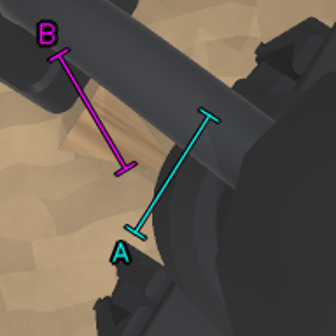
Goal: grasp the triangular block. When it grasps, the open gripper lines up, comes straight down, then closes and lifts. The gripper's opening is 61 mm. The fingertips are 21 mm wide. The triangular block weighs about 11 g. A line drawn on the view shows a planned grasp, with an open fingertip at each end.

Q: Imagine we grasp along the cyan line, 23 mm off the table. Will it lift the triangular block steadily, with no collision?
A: No.
